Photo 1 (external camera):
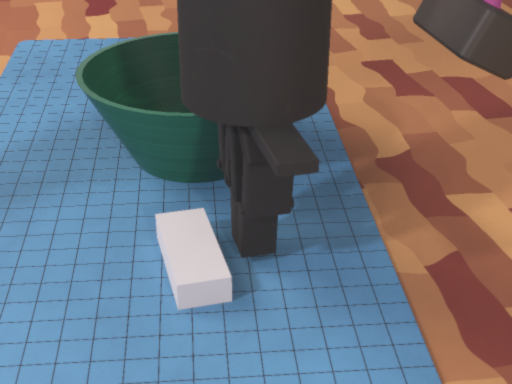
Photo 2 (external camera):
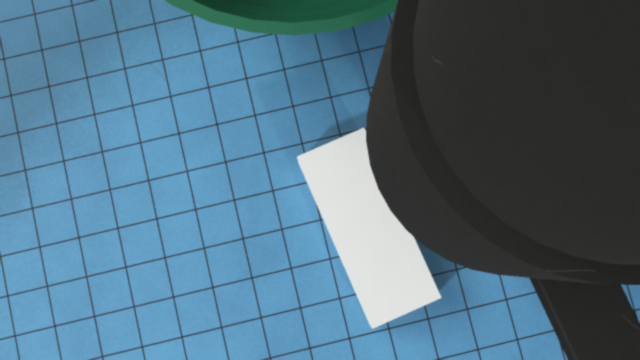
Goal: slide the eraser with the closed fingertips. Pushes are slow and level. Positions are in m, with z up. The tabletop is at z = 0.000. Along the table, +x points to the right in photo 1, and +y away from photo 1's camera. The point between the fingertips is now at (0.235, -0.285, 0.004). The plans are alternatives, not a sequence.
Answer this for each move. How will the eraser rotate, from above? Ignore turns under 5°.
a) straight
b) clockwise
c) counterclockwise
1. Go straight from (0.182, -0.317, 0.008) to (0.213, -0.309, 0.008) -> c
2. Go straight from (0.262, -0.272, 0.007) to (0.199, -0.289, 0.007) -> c
